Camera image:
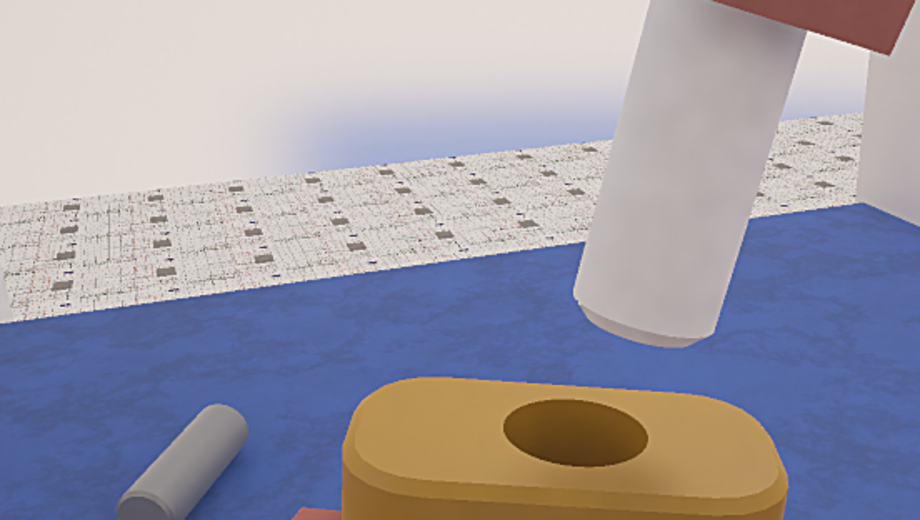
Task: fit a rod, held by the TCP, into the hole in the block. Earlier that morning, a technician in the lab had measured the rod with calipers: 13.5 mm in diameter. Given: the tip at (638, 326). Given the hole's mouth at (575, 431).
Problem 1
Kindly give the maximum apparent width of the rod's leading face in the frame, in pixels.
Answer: 110 px
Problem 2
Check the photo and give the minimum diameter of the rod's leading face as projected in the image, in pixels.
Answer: 29 px
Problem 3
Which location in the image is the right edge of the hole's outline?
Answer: (648, 439)
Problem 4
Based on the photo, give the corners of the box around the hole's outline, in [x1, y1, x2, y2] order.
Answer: [503, 399, 648, 467]
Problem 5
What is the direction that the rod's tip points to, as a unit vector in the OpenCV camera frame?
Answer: [-0.24, 0.92, 0.31]
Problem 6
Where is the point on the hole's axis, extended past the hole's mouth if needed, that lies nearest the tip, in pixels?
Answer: (587, 316)
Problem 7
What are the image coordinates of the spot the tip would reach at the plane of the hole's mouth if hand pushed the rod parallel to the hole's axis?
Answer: (624, 441)
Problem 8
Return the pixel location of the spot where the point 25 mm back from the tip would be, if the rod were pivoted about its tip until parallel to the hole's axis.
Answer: (672, 50)
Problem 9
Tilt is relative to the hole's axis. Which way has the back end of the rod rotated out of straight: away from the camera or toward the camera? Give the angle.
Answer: Away from the camera, 5.3°
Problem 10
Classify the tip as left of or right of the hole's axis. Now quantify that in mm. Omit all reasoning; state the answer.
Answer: Right, 4.9 mm
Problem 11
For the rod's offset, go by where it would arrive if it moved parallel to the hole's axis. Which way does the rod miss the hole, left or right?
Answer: right
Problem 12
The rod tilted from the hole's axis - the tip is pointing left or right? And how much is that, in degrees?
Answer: Left, 8.9°
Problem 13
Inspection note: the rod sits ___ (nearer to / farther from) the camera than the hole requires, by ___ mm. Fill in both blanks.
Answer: Nearer to, 1.1 mm
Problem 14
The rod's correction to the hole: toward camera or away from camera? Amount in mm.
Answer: Away from camera, 1.1 mm.
